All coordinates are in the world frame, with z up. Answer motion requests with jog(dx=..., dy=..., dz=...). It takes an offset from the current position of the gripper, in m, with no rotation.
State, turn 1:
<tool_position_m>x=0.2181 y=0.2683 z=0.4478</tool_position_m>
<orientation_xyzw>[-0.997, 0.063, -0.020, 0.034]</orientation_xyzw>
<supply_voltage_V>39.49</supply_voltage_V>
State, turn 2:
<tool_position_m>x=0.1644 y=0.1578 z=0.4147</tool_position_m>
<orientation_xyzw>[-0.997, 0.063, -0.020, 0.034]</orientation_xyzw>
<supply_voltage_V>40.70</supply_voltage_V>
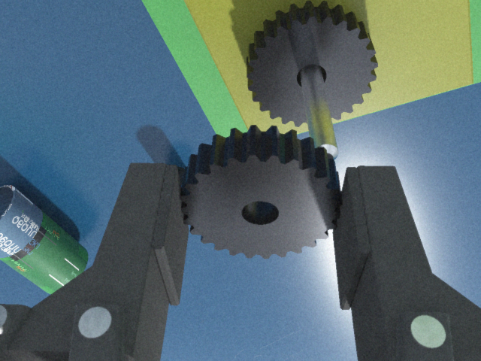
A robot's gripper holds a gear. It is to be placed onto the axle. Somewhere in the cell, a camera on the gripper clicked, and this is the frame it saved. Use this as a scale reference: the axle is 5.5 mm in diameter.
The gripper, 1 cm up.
jog(dx=0.0000, dy=0.0000, dz=0.0100)
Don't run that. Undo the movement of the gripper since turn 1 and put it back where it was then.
jog(dx=0.0537, dy=0.1105, dz=0.0331)
